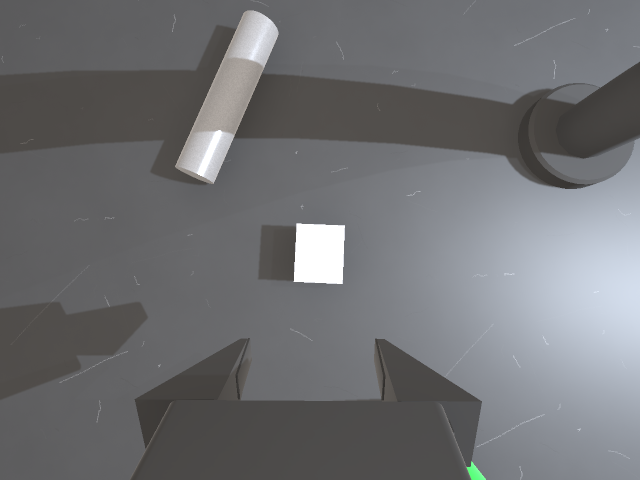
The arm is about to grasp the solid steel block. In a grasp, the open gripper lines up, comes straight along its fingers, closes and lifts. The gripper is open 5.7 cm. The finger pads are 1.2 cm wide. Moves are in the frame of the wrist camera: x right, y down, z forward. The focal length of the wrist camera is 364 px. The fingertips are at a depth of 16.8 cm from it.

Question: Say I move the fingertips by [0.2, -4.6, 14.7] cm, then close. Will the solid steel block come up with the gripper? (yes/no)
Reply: yes

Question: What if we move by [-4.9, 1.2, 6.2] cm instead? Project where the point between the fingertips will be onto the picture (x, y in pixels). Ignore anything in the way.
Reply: [236, 339]

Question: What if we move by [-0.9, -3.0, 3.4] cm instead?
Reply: [297, 276]

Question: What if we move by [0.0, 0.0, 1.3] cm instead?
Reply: [313, 341]

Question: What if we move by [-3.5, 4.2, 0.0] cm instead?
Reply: [237, 439]

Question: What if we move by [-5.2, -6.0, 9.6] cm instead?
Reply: [243, 227]

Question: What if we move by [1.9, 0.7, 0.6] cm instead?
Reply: [353, 359]

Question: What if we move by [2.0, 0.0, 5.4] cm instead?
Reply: [347, 322]

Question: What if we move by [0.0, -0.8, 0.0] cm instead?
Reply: [312, 331]
